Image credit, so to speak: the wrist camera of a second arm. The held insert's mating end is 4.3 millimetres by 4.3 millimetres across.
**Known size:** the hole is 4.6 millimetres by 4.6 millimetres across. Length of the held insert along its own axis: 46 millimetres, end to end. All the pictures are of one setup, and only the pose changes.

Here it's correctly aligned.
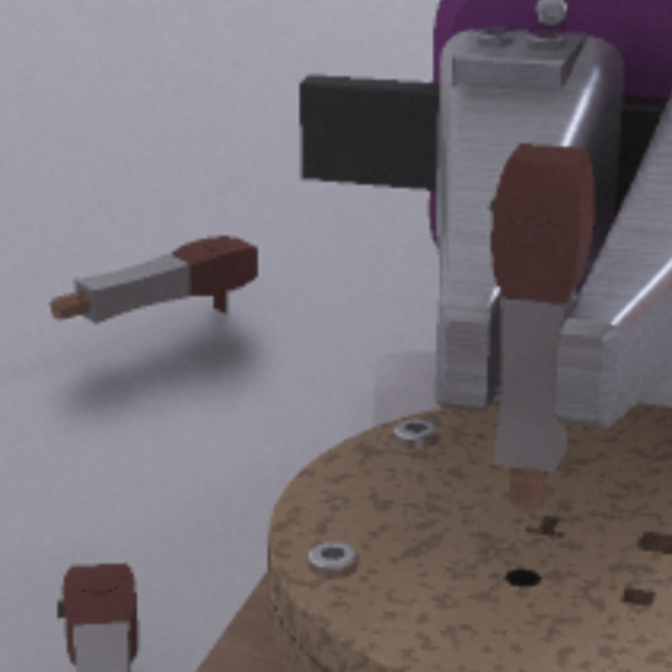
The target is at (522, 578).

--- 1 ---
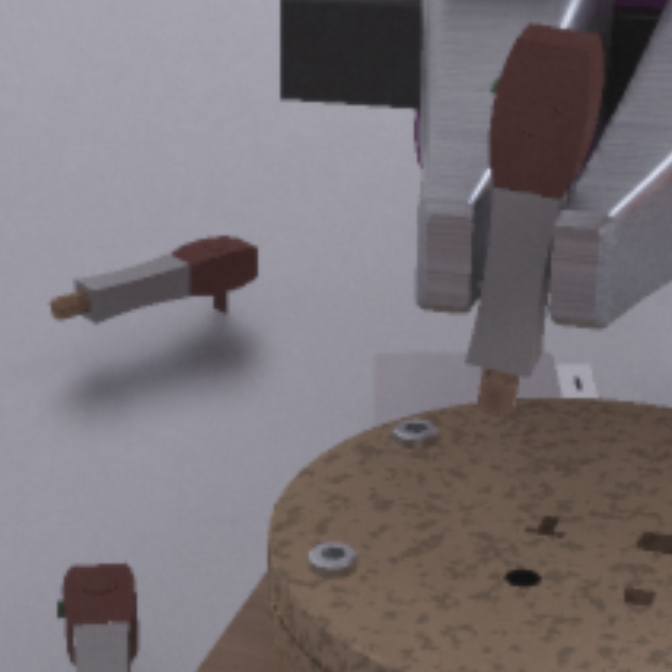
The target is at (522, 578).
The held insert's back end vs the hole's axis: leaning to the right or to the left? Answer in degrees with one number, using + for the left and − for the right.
-6
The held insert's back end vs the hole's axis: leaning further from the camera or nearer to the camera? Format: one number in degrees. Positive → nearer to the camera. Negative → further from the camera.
2
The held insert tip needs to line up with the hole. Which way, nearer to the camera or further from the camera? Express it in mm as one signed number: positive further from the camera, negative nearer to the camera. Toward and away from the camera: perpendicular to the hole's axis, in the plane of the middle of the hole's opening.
6
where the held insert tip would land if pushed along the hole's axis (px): (486, 597)
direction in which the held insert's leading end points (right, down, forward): [-0.05, 0.86, 0.52]

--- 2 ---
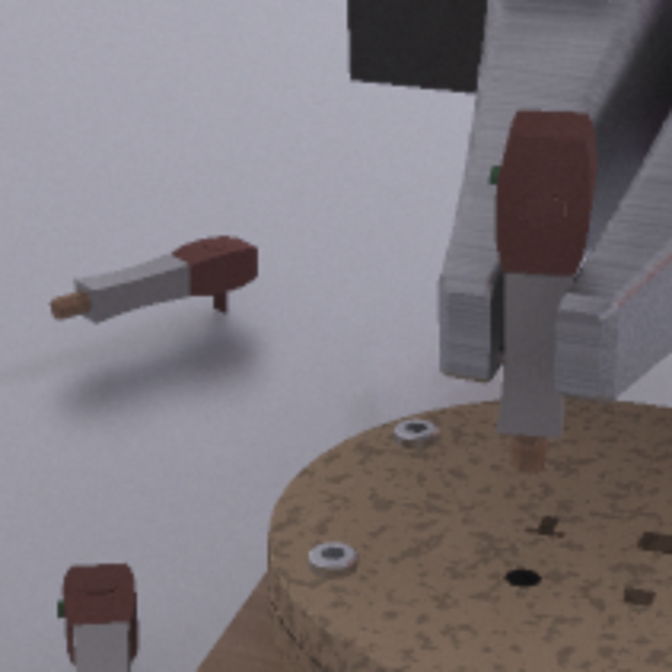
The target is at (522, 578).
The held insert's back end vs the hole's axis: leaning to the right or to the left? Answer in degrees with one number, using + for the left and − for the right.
0
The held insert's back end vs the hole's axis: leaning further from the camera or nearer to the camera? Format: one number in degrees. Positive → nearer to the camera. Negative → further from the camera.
10
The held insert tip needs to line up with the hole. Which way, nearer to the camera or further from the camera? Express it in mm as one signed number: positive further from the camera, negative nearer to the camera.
4
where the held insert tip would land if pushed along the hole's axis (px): (520, 592)
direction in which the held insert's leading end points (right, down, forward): [0.07, 0.79, 0.61]

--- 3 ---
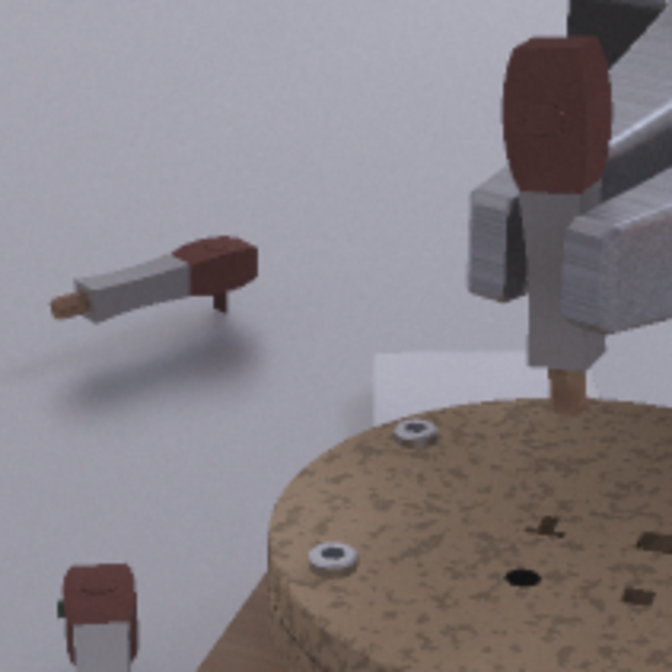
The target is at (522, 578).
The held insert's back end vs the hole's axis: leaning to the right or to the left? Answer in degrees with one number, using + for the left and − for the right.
5
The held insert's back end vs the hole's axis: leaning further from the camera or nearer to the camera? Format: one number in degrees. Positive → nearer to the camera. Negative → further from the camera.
-3
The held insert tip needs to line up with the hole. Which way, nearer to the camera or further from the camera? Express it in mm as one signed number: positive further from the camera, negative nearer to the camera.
-4
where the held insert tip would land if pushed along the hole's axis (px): (558, 565)
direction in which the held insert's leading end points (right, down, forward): [0.13, 0.91, 0.40]

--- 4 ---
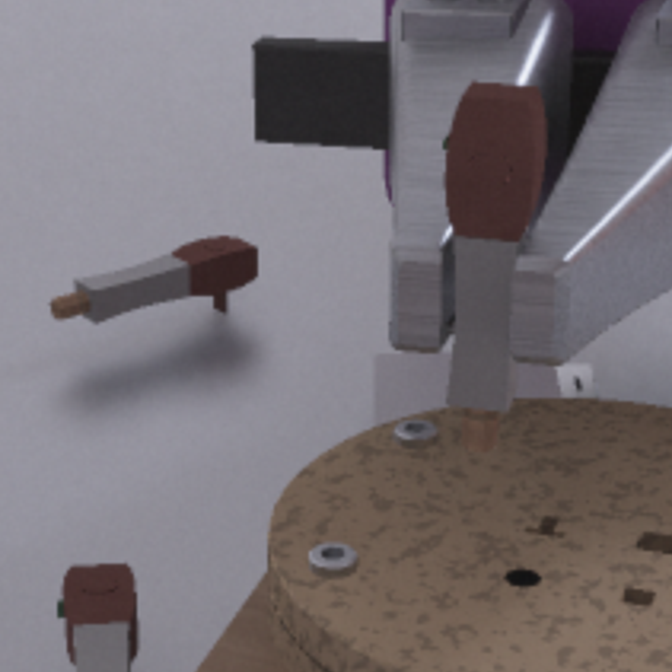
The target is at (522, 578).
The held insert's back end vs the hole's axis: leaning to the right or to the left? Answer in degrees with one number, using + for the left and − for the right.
-1
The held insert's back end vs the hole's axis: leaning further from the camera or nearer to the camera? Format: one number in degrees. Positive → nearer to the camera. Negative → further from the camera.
0
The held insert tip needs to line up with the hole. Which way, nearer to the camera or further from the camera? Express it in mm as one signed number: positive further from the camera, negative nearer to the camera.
-3
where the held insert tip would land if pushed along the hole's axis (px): (473, 563)
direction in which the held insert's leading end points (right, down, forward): [0.03, 0.88, 0.47]

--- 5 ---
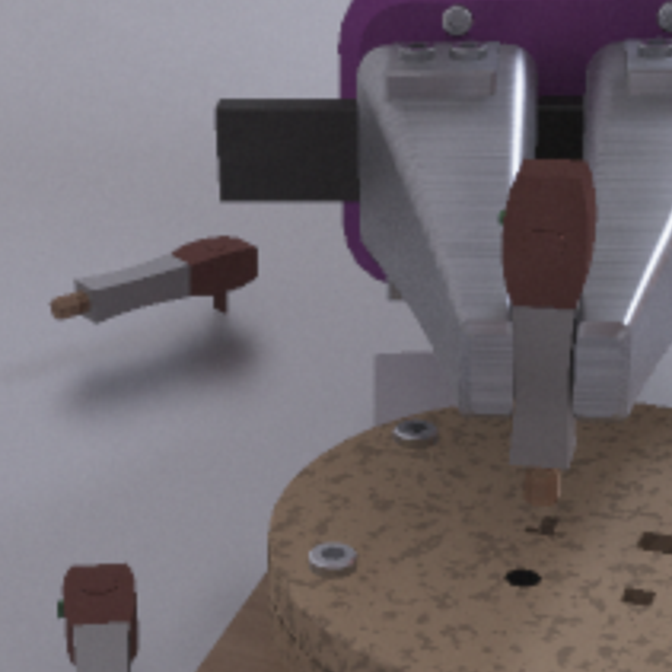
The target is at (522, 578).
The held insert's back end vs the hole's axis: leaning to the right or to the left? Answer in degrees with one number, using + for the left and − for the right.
1
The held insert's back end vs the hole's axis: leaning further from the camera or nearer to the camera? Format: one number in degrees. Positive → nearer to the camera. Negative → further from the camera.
1
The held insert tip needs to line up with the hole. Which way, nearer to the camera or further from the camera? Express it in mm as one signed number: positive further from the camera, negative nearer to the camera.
-10
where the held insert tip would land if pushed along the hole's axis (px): (538, 541)
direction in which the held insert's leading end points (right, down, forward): [0.08, 0.88, 0.48]

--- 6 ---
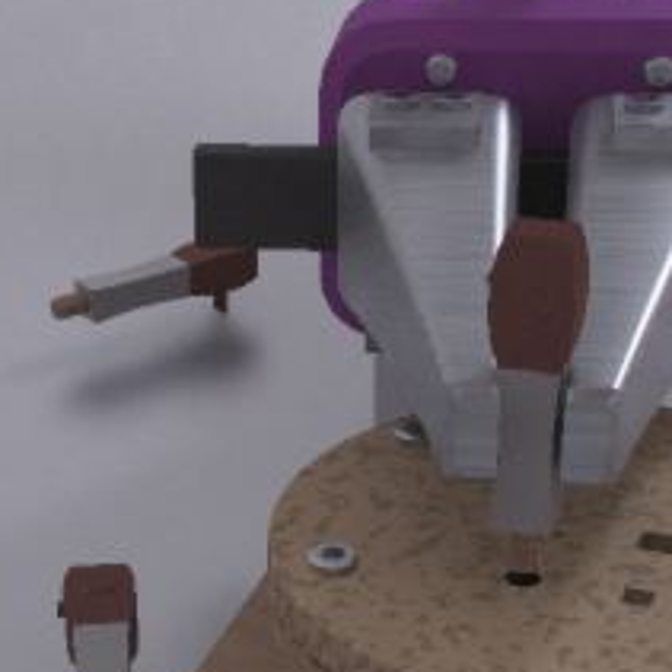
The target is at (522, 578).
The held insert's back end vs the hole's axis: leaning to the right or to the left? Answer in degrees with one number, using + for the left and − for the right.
0
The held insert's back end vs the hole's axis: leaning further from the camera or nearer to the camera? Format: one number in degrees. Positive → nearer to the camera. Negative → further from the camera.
0
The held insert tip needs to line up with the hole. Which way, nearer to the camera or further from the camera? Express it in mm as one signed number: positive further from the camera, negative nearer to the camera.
0
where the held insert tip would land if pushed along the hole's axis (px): (522, 578)
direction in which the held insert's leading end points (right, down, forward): [0.05, 0.88, 0.47]
